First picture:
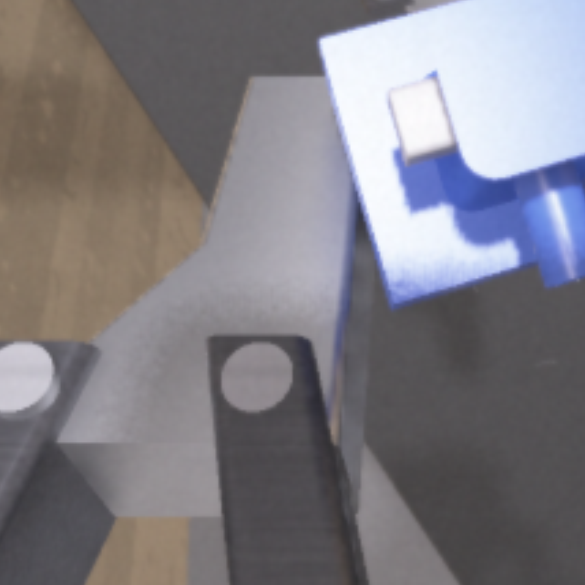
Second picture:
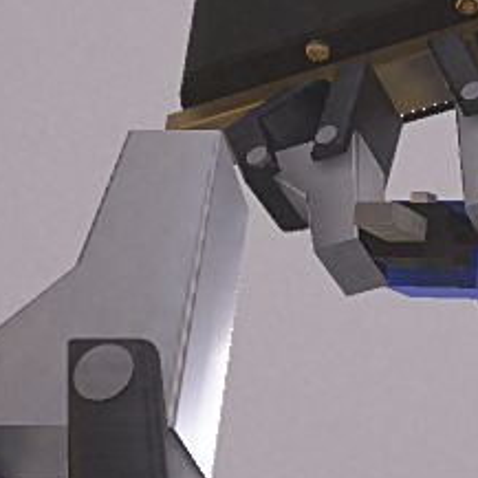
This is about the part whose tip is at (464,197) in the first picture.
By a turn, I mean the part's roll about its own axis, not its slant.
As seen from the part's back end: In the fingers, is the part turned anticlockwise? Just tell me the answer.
Yes

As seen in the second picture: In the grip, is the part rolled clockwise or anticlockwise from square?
Clockwise

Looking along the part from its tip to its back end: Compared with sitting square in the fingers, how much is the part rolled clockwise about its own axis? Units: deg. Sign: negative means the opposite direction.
+17.2
